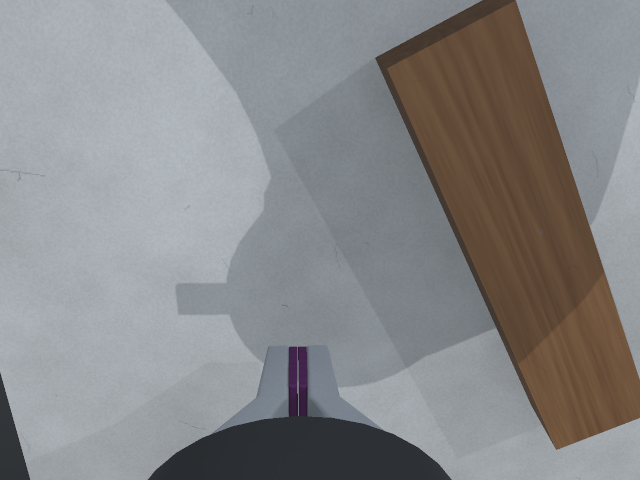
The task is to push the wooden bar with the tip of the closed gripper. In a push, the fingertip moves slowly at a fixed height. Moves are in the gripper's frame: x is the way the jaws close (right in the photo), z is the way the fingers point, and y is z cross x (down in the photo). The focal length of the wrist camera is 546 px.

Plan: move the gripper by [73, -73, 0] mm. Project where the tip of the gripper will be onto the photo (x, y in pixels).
[598, 117]

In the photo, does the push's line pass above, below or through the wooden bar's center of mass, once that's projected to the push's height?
Above it

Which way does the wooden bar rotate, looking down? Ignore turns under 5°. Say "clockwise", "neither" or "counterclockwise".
clockwise
